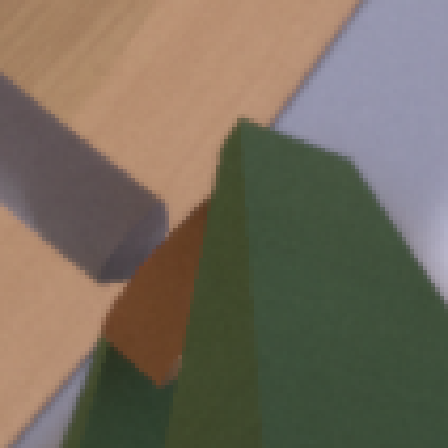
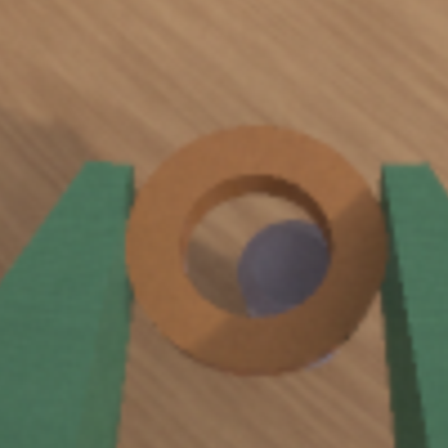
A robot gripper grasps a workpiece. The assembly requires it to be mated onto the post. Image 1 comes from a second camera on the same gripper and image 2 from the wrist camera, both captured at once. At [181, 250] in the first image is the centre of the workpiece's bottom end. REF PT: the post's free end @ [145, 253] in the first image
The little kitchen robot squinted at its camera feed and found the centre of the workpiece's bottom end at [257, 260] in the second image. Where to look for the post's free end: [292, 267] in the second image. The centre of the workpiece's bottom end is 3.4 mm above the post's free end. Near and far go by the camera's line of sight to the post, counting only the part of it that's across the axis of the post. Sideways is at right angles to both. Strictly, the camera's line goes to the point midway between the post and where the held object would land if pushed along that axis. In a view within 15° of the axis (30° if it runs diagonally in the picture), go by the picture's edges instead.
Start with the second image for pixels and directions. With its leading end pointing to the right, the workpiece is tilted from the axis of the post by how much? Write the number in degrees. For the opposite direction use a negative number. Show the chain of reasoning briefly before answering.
Leading end at [257, 260]
10 mm back along its center line: [256, 242]
If it were straight, that would be at [251, 237]
The difference has a component of 4.7 px to the right
At about 10.08 px/mm, that's 4.7 / 10.08 = 0.5 mm
Its tail end leans asin(0.5 / 10) = 3° that way, so its leading end points to the left
Final answer: -3
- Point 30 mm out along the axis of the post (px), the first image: [363, 407]
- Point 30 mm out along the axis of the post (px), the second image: [283, 188]
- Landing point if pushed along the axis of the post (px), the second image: [258, 267]
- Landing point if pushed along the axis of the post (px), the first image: [158, 232]
